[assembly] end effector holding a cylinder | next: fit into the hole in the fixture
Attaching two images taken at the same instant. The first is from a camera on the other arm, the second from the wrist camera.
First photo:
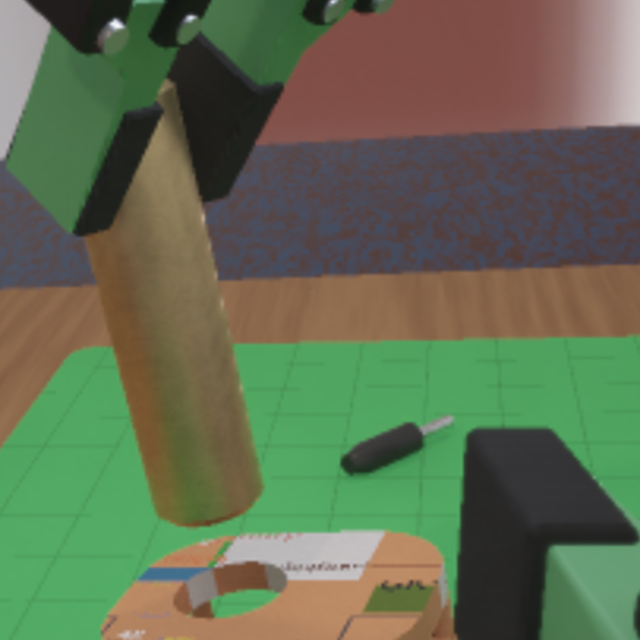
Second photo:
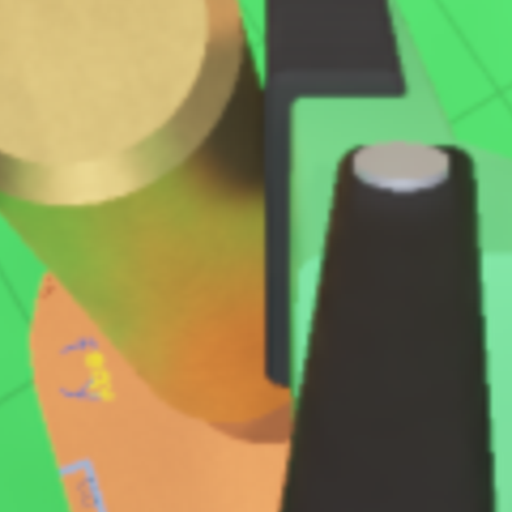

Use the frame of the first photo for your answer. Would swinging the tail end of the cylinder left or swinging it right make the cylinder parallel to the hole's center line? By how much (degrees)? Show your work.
Tip at (211, 506)
50 mm back along its center line: (151, 257)
If it were straight, that would be at (153, 256)
The difference has a component of 2.5 px left
At about 5.57 px/mm, that's 2.5 / 5.57 = 0.4 mm
Its tail end leans asin(0.4 / 50) = 0° that way
Answer: 0°
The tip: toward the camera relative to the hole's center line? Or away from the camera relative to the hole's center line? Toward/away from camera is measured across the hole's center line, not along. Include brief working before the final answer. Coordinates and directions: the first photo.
The first photo: tip at (211, 506), hole at (230, 589)
The second photo: tip at (229, 323), hole at (268, 343)
Let g be the gap along the axis, d the offset away from the first photo's camera, and s the offset to the right in the first photo
s ≈ 0.0 mm
In the first photo it looks 16.3 mm out along the axis: 0.9 g + 0.44 d = 16.3
In the second photo it looks -2.9 mm across the axis (right is positive): 0.93 d + 0.37 s = -2.9
Solving: g = 19.6 mm, d = -3.1 mm
Answer: toward
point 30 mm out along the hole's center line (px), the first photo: (199, 452)
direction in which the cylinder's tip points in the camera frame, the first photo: [0.22, 0.91, 0.36]
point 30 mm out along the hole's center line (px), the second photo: (239, 278)
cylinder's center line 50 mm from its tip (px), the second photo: (151, 179)
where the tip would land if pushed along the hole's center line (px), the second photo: (249, 362)
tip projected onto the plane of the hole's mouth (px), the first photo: (231, 596)
